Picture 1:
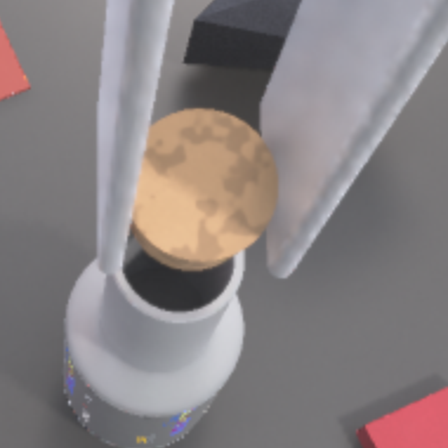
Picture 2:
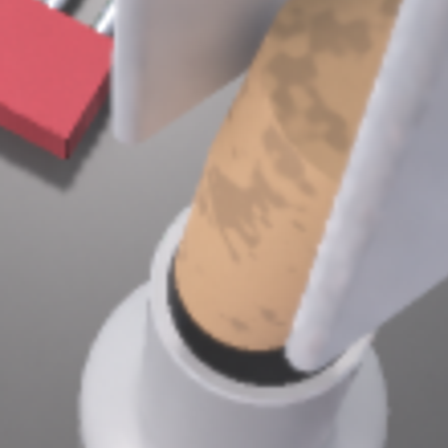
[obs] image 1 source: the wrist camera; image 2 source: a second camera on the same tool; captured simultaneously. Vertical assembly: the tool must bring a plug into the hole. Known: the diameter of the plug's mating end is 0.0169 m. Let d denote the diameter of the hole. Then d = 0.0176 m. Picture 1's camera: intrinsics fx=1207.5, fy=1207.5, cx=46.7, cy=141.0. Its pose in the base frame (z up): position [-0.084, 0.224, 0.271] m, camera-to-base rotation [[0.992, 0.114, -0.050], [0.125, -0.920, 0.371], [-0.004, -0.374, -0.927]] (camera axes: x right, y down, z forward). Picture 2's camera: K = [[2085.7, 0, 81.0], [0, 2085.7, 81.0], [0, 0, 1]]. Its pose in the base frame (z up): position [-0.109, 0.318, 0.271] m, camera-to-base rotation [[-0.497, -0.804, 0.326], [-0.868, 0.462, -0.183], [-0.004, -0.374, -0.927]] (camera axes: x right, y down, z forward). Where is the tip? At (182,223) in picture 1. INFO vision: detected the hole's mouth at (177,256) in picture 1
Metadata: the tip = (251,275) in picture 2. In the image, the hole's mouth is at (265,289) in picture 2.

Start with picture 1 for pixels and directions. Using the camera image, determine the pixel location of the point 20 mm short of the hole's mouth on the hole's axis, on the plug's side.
(191,214)
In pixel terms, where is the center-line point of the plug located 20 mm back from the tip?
(191,204)
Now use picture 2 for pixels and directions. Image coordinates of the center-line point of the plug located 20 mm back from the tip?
(318,181)
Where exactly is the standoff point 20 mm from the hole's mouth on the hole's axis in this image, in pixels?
(285,218)
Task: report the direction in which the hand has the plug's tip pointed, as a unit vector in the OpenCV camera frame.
[-0.18, 0.44, 0.88]
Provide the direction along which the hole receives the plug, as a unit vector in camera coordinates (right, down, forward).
[0.00, 0.37, 0.93]
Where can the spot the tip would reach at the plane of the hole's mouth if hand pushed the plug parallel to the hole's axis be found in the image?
(244,304)
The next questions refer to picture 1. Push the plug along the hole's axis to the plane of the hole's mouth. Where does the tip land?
(177,241)
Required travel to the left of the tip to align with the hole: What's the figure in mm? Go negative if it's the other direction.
-0.7
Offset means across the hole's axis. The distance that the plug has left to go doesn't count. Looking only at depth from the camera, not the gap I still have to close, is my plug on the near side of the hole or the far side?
It's on the far side.
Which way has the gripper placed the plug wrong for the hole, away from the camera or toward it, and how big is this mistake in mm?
Away from the camera, 2.3 mm.
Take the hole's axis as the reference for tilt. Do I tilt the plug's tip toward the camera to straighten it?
Yes.
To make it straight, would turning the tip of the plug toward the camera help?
Yes
